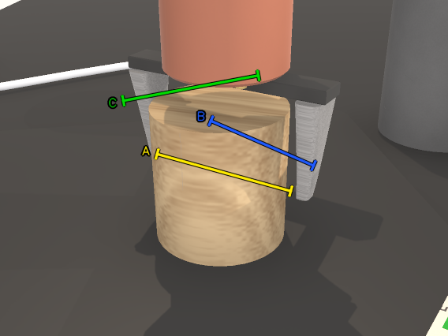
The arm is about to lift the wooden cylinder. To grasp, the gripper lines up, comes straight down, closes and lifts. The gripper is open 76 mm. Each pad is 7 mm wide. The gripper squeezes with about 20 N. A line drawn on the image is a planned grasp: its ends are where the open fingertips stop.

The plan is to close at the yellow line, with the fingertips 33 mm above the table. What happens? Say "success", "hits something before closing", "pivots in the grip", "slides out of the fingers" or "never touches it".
success
